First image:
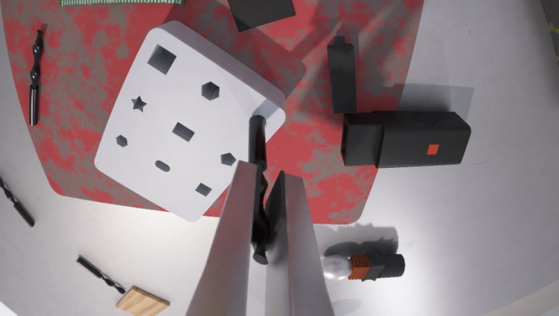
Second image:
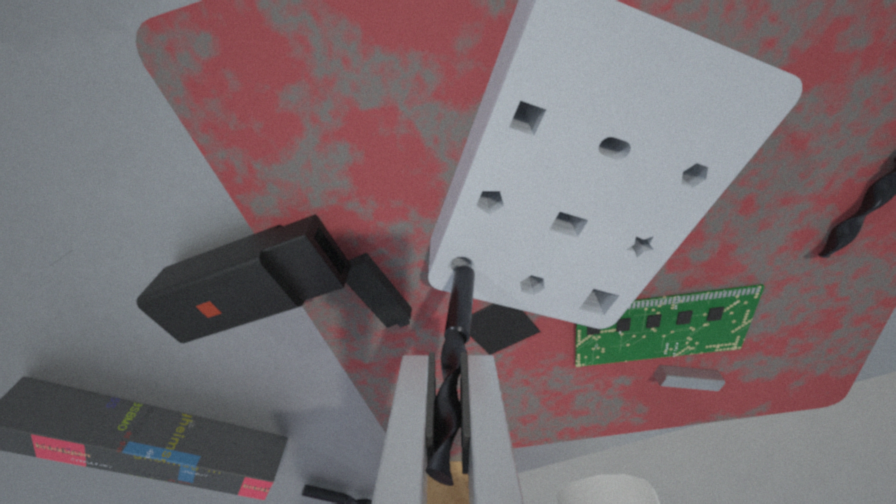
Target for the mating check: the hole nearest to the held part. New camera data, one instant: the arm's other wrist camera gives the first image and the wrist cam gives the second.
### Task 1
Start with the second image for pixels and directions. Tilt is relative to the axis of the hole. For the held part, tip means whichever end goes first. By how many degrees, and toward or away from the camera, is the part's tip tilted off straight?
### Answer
5 degrees, away from the camera.
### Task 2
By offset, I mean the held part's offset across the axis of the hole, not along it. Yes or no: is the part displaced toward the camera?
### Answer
No
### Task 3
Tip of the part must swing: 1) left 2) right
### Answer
1
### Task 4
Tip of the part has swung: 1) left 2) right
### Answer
2
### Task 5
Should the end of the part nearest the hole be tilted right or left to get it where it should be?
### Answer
left
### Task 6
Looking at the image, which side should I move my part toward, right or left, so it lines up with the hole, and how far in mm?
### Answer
Left, 1 mm
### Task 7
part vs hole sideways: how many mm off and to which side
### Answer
1 mm, right
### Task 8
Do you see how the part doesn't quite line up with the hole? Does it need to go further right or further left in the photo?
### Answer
It needs to go further left.
